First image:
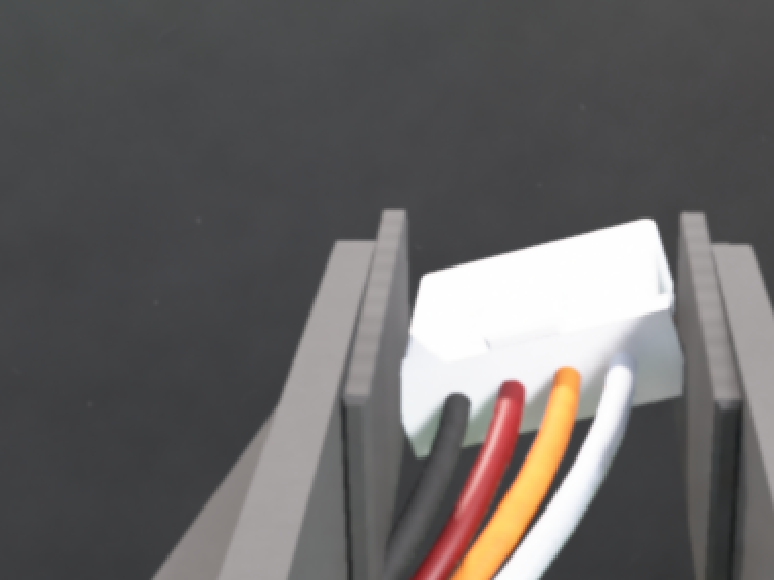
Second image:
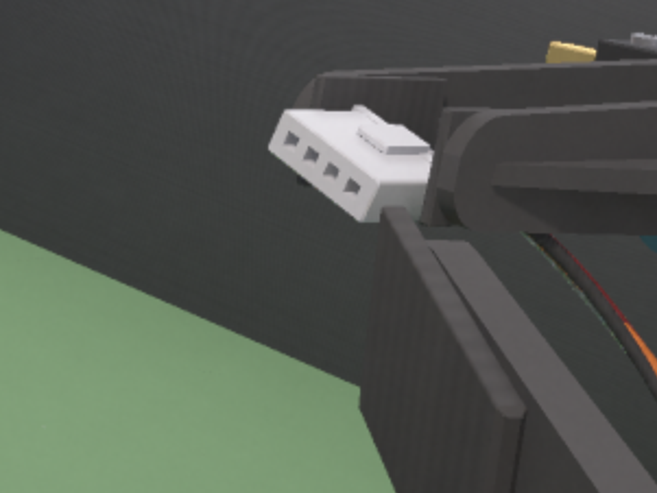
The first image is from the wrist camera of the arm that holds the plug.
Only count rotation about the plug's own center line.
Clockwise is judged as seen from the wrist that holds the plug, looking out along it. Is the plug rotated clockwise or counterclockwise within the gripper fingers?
Counterclockwise
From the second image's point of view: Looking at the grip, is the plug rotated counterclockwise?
No
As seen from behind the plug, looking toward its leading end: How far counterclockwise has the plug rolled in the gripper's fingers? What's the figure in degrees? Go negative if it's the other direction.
17
